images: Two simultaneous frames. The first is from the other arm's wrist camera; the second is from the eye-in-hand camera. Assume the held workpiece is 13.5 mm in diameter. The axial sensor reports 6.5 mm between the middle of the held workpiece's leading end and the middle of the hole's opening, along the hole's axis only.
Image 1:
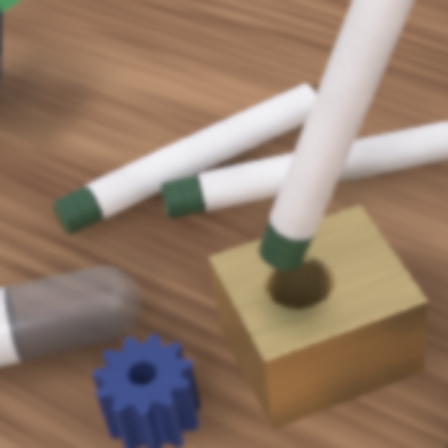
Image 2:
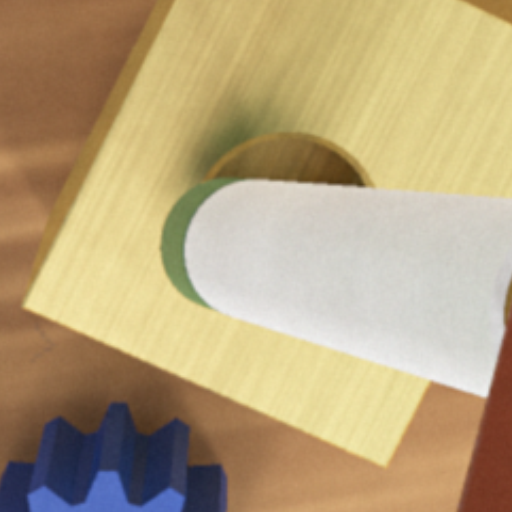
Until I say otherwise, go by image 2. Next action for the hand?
Swing the held workpiece's tail end 13° left and 14° farther from the camera, pivoting on its leading end. Shift the held workpiece 6.8 mm right. Then slide it straight in.
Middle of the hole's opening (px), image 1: [299, 282]
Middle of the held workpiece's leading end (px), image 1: [280, 256]
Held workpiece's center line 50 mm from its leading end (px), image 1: [333, 123]
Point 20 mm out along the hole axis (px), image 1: [295, 233]
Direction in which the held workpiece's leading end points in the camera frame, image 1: [-0.29, 0.65, 0.71]
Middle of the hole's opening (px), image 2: [286, 225]
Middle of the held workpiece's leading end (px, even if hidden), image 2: [221, 243]
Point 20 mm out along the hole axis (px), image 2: [289, 284]
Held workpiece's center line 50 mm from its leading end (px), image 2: [350, 267]
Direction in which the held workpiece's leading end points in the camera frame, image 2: [-0.36, 0.14, 0.92]
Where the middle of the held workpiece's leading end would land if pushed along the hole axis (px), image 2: [222, 225]
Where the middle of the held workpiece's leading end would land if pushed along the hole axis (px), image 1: [281, 271]
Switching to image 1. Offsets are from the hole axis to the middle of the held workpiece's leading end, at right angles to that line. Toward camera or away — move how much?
4.9 mm toward the camera.
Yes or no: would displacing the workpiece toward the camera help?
Yes
